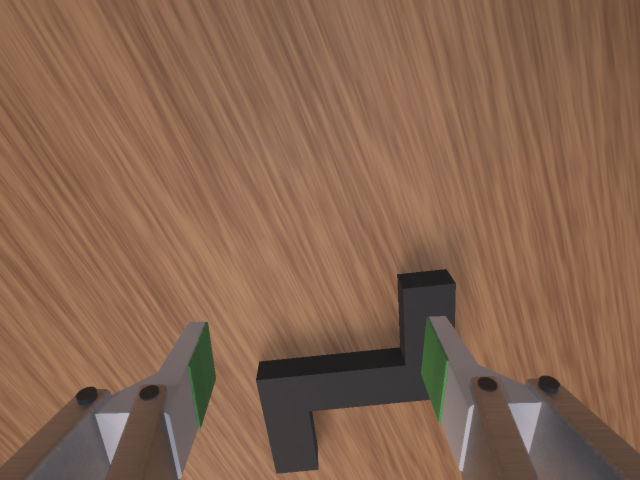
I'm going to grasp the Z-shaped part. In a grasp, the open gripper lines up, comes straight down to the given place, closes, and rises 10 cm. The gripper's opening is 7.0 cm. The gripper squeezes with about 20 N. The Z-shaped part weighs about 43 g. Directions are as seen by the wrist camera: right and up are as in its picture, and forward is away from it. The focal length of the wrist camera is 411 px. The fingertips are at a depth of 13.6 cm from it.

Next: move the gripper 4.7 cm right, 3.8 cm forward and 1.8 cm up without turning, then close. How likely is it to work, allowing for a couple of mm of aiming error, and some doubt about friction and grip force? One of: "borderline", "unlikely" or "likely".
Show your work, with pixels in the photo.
Open fingertips: [347, 283] and [512, 279]
Their height above the table: 0.7 cm
Way in: clear.
The fingers overlap it by 0.6 cm from their tips.
Width at the pads: 2.2 cm
Once gripped, the pads press on it head-on.
Weight: about 43 g
Center of mass: [354, 379], 5.7 cm horizontally from the middle of where it's gripped
The pads can hold that.
Answer: likely

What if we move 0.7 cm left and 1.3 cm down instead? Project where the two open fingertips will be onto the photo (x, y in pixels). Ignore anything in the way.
[192, 390] and [403, 385]
